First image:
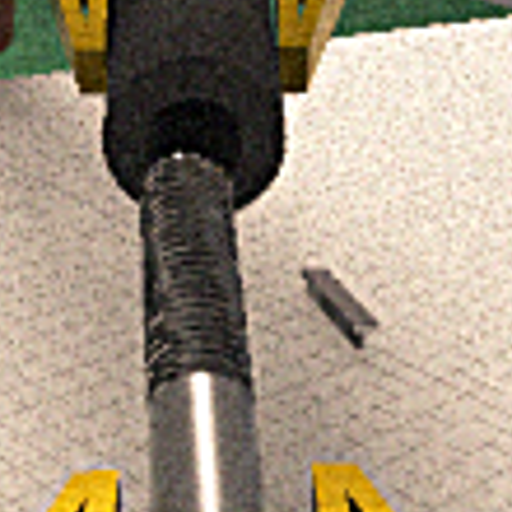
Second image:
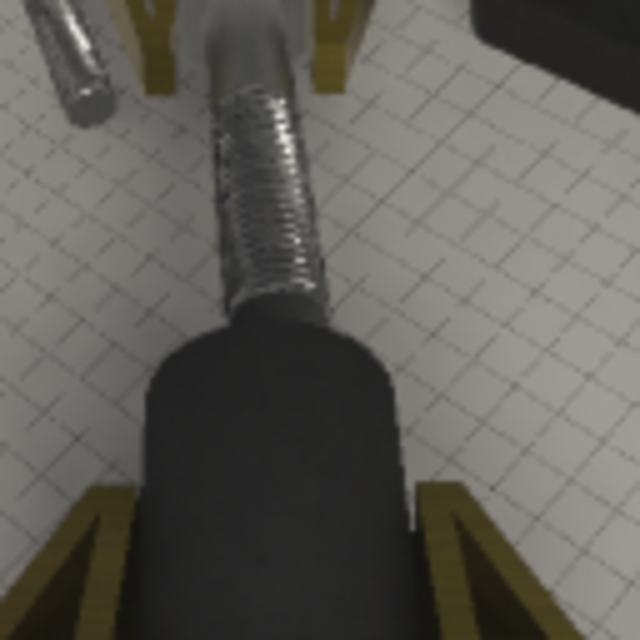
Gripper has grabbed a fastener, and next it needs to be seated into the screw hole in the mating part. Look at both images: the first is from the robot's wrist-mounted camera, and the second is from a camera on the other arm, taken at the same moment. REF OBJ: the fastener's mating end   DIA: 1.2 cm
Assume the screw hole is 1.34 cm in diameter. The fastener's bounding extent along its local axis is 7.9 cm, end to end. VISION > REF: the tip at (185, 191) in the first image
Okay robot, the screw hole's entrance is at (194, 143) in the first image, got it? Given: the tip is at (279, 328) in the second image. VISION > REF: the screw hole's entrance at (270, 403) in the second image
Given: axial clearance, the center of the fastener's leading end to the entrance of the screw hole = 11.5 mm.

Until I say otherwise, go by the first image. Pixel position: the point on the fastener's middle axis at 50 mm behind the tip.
(206, 476)
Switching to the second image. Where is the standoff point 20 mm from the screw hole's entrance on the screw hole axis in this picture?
(264, 268)
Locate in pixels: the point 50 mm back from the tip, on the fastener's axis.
(251, 89)
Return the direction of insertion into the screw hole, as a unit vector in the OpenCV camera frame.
[0.05, 0.69, -0.72]
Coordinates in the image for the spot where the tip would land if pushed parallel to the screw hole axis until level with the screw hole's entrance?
(283, 409)
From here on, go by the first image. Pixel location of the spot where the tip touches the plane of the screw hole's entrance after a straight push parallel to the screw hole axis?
(185, 149)
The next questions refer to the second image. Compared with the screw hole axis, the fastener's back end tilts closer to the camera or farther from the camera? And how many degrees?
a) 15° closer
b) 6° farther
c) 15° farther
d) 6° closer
b
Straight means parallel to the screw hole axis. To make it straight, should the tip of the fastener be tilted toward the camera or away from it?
The tip should be tilted 6° away from the camera.
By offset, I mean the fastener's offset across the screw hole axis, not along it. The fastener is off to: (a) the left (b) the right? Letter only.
b
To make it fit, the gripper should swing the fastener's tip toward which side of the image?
Left
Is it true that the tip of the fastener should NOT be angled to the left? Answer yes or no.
no
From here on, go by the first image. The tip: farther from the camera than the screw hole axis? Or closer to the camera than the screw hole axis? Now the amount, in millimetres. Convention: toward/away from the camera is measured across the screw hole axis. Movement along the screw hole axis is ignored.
farther, 1.0 mm
